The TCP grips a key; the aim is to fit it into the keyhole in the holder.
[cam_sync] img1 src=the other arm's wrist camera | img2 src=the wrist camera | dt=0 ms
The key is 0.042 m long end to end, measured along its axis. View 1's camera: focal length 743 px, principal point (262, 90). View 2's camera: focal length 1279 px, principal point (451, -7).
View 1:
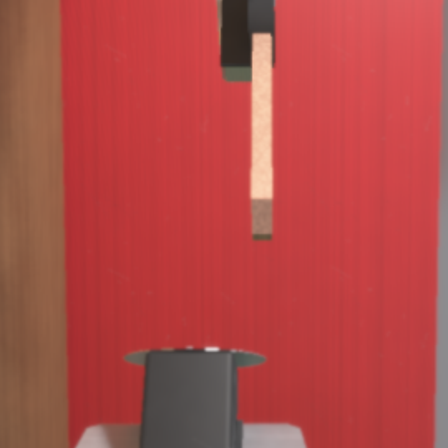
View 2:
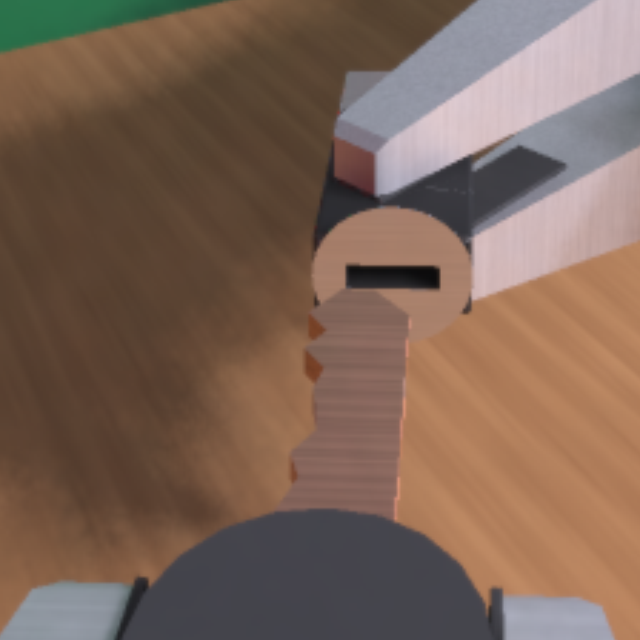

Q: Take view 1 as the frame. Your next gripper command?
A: Shift the key 6.6 mm left and 1.6 mm closer to the camera. Then push it straight in.
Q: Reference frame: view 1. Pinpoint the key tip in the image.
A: (262, 237)
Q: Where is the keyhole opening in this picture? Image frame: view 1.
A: (195, 359)
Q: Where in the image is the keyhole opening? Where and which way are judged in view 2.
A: (392, 277)
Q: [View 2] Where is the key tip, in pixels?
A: (358, 301)
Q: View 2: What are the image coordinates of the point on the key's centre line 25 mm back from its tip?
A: (323, 561)
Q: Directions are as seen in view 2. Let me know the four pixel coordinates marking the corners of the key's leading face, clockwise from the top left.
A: (342, 289), (374, 289), (374, 313), (342, 312)
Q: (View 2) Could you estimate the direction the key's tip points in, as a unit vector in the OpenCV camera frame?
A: [0.01, -0.37, 0.93]
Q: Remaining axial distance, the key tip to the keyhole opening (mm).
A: 12.9 mm
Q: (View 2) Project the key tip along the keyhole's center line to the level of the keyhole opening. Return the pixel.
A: (370, 211)
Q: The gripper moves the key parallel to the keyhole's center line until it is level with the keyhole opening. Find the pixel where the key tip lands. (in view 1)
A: (262, 362)
